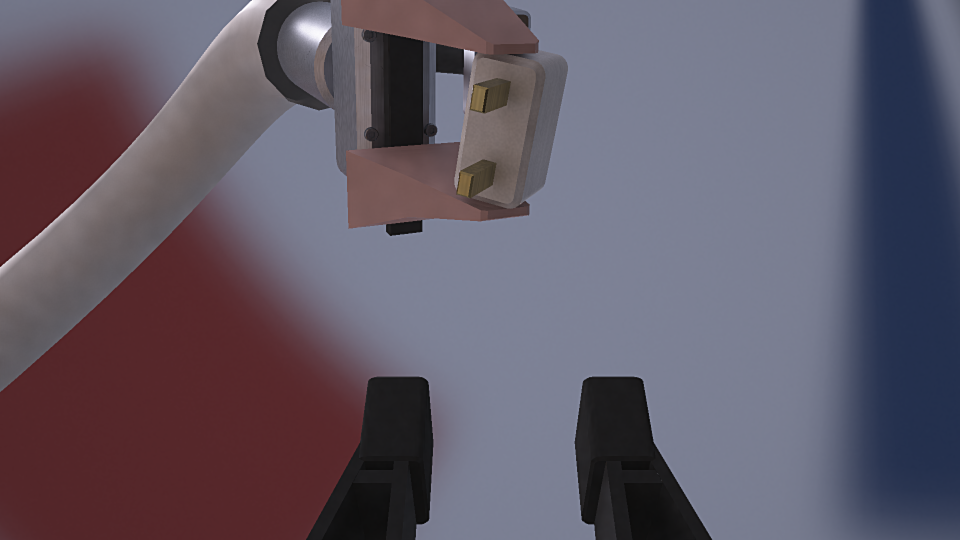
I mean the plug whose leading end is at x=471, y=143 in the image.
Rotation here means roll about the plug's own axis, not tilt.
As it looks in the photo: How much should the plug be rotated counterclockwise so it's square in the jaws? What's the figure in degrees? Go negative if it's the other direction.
7.5

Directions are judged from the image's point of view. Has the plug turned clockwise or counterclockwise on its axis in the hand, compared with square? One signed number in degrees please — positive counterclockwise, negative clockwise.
-7.5
